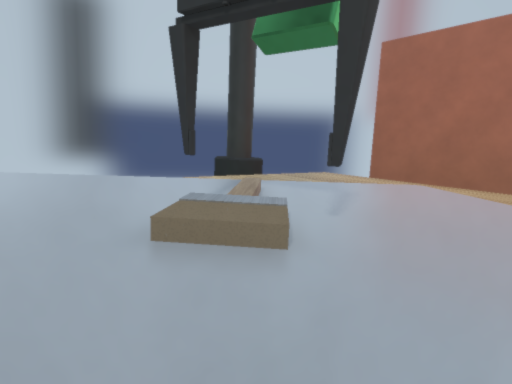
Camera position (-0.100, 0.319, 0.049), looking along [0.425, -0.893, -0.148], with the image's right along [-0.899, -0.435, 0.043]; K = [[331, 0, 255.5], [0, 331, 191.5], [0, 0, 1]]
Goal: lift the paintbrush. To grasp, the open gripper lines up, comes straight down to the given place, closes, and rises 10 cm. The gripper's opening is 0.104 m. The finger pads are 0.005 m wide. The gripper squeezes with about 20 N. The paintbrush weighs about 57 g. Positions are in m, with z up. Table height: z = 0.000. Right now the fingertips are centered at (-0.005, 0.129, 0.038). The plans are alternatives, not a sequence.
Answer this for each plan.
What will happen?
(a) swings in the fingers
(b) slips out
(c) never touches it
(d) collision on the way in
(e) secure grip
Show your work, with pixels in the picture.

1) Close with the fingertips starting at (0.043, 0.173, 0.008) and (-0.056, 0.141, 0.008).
Open fingertips: (143, 207) and (320, 220)
Their height above the table: 0.008 m
Way in: clear.
The fingers overlap it by 0.004 m from their tips.
Width at the pads: 0.065 m
Once gripped, the pads press on it head-on.
Weight: about 57 g
Center of mass: (237, 205), 0.034 m horizontally from the middle of where it's gripped
The pads can hold that.
Answer: e

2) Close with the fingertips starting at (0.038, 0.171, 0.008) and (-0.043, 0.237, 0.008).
Open fingertips: (153, 207) and (200, 272)
Their height above the table: 0.008 m
Way in: clear.
The fingers overlap it by 0.004 m from their tips.
They meet a corner or a slope.
That's too steep for friction to hold.
Answer: b

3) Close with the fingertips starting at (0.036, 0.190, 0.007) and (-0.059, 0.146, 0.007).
Open fingertips: (131, 214) and (323, 223)
Their height above the table: 0.007 m
Way in: clear.
The fingers overlap it by 0.005 m from their tips.
Width at the pads: 0.065 m
Once gripped, the pads press on it head-on.
Weight: about 57 g
Center of mass: (237, 205), 0.046 m horizontally from the middle of where it's gripped
The pads can hold that.
Answer: e
